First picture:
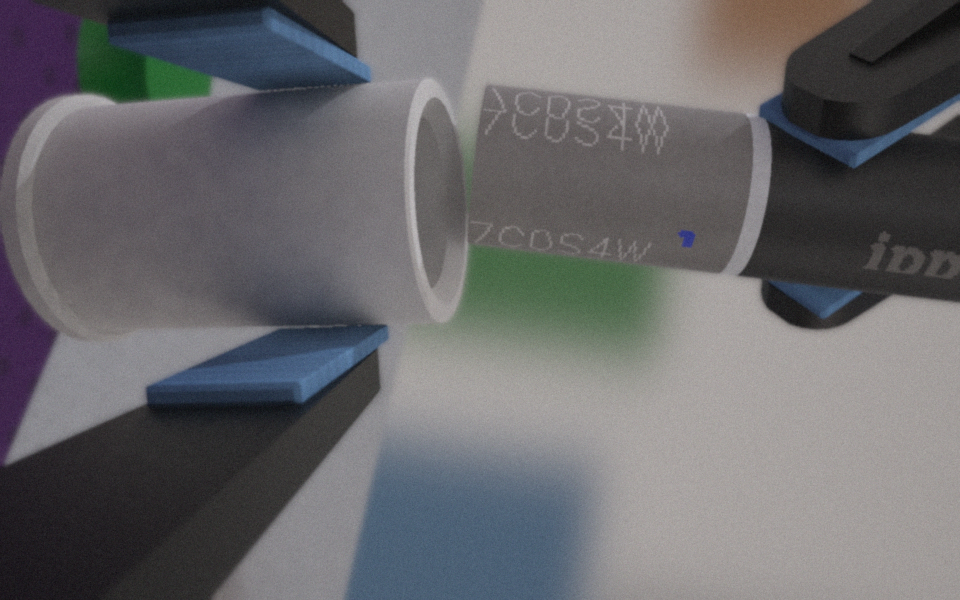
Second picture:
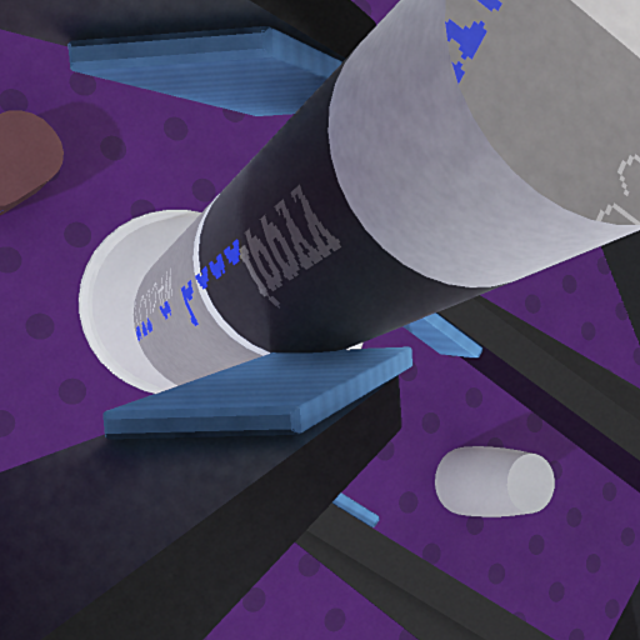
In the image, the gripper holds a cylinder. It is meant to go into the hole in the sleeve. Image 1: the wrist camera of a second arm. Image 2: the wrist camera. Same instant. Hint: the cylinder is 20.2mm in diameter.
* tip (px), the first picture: (477, 165)
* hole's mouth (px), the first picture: (442, 202)
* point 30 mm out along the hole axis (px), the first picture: (700, 189)
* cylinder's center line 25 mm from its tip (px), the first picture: (675, 188)
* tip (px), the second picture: (216, 317)
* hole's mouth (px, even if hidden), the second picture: (268, 316)
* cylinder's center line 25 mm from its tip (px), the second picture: (274, 277)
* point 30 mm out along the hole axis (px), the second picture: (357, 329)
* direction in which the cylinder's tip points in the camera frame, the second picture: [-0.52, 0.16, 0.84]
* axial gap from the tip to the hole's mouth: 3 mm
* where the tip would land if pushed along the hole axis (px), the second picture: (209, 316)
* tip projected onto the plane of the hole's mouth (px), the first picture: (453, 166)

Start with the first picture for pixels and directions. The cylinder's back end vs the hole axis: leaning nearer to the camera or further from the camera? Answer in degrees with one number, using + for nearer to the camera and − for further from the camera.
-8.5

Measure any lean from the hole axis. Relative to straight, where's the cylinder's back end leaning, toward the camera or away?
It's leaning away from the camera.

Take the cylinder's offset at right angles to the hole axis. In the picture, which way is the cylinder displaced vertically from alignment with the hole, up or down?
Up

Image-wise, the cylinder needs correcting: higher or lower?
Lower

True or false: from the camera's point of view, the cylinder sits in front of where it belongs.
False

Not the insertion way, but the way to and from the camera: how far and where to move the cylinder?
7 mm closer to the camera

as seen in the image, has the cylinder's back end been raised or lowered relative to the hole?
it's been lowered.
